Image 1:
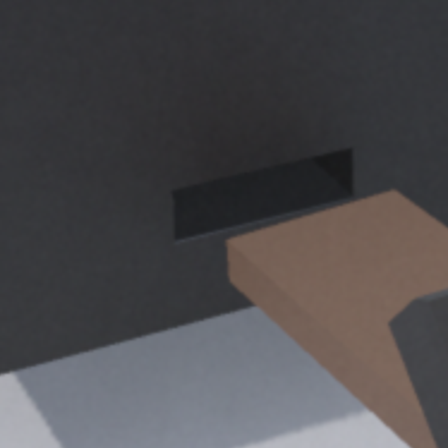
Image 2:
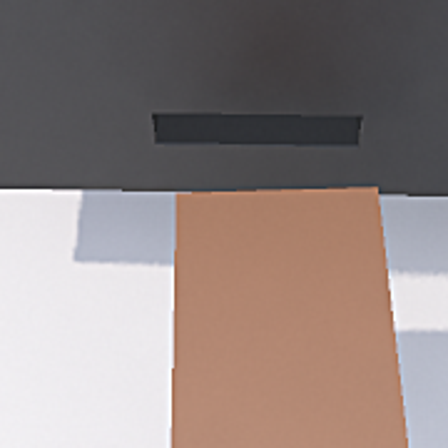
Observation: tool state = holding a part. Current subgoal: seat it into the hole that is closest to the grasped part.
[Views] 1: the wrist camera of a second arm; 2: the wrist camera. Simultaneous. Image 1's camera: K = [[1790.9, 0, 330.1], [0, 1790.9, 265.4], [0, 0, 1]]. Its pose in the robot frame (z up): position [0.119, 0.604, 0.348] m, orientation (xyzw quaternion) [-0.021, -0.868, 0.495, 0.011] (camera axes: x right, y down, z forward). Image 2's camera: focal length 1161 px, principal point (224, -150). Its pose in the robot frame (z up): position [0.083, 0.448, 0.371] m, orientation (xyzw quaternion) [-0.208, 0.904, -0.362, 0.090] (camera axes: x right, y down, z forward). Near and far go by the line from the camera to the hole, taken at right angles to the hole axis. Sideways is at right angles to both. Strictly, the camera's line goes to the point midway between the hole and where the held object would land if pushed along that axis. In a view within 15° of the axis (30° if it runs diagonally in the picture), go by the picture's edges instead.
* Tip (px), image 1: (312, 234)
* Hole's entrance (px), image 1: (266, 194)
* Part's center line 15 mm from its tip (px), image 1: (364, 276)
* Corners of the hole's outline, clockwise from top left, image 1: (173, 191), (354, 148), (354, 197), (175, 242)
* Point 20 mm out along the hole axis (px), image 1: (328, 254)
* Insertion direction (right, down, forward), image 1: [-0.46, -0.45, 0.76]
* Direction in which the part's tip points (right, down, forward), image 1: [-0.49, -0.41, 0.77]
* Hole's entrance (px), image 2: (257, 130)
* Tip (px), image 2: (276, 201)
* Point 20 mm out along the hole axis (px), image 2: (256, 265)
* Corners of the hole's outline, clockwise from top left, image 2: (152, 113), (362, 116), (357, 147), (156, 144)
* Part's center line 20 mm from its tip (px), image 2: (283, 344)
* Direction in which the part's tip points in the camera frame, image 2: [-0.01, -0.69, 0.72]
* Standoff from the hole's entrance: 9.5 mm
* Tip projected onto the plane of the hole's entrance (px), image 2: (276, 140)
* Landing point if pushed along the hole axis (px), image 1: (284, 206)
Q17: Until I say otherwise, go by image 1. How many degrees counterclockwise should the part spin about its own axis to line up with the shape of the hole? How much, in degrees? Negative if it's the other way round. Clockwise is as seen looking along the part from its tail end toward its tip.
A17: -1
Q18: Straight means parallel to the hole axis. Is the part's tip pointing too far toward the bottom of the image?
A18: Yes
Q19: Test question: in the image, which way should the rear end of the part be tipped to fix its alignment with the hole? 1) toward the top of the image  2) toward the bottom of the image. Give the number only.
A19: 2
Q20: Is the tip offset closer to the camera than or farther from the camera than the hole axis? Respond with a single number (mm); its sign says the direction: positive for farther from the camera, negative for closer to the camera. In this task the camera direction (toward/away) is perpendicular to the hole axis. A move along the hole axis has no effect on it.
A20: 3.9
